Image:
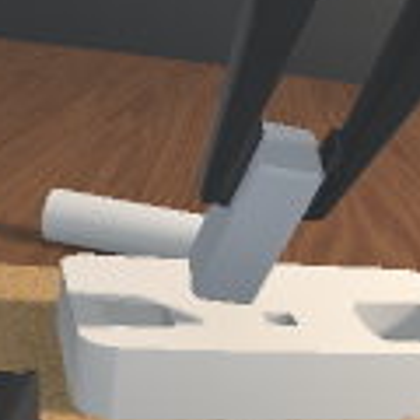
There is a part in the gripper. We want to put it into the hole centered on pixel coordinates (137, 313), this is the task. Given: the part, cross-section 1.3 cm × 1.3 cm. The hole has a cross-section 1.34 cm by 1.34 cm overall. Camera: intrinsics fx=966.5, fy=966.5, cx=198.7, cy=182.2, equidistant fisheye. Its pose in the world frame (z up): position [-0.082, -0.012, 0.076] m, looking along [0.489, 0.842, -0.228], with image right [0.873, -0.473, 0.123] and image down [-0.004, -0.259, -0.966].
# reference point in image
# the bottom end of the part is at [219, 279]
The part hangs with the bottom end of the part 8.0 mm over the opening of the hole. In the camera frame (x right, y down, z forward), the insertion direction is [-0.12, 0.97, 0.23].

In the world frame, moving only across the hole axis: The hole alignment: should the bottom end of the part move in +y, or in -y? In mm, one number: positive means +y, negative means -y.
+4.2
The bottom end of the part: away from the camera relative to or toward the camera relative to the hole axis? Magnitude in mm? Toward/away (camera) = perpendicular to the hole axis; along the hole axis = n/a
4.0 mm away
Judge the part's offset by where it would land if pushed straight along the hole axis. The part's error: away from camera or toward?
Away from the camera.
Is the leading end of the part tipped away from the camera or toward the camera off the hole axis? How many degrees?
30° away
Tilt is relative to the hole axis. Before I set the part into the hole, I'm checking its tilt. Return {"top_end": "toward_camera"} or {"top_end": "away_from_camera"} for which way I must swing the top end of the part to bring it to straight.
{"top_end": "away_from_camera"}
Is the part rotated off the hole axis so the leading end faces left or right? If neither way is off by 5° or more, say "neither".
Left
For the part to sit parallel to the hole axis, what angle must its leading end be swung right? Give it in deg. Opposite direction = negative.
+12
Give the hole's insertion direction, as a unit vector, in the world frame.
[0.00, 0.00, -1.00]
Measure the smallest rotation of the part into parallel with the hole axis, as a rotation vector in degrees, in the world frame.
[-32, 4, 0]
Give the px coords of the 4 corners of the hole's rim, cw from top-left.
[99, 299], [164, 302], [176, 327], [108, 325]
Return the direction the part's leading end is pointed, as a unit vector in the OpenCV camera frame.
[-0.30, 0.68, 0.67]
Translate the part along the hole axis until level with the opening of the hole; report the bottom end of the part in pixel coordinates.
[214, 315]
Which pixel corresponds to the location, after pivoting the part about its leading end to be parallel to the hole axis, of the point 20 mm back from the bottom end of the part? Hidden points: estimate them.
[232, 182]
